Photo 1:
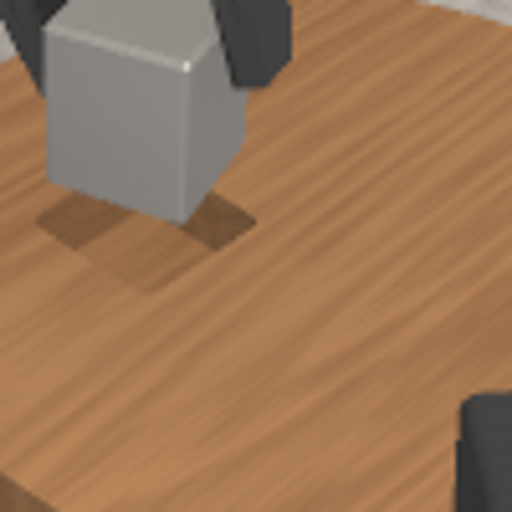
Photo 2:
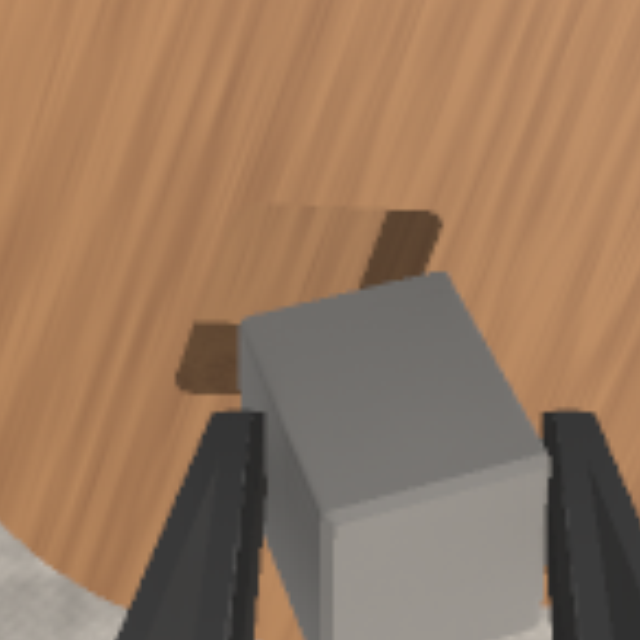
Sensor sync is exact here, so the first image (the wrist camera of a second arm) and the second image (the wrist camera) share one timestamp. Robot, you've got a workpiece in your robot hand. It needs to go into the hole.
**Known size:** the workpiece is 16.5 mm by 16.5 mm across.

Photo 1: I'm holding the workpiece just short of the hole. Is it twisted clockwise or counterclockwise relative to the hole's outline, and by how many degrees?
Counterclockwise, 18 degrees.

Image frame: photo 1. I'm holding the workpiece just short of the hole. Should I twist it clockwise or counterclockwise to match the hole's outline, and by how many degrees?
Clockwise, 18 degrees.

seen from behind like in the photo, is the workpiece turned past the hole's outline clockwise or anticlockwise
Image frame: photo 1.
anticlockwise
